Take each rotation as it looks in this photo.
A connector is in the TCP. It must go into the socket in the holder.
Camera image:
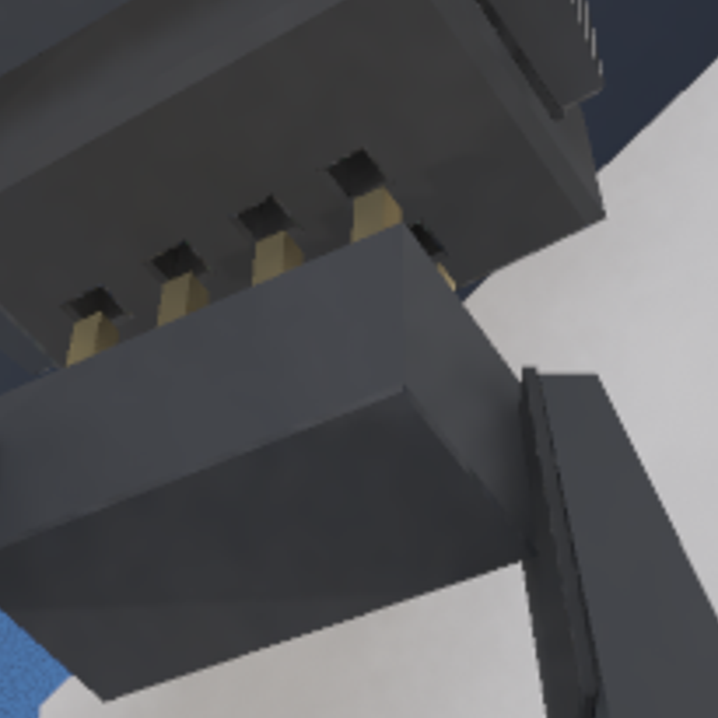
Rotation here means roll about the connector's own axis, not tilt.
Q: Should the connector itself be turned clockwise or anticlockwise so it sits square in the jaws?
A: clockwise
